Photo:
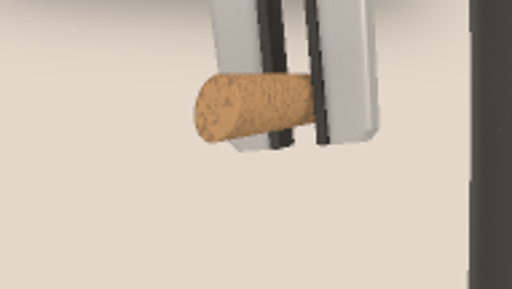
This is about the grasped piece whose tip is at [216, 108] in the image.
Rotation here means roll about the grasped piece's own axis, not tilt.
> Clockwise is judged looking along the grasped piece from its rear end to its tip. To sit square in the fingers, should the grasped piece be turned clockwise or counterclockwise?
clockwise
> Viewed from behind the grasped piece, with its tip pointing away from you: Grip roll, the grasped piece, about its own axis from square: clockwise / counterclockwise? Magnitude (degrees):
20° counterclockwise
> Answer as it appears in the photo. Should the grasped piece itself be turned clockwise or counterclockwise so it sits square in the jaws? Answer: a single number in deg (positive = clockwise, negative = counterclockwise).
-20
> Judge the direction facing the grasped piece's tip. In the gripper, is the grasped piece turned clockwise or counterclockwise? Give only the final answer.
clockwise
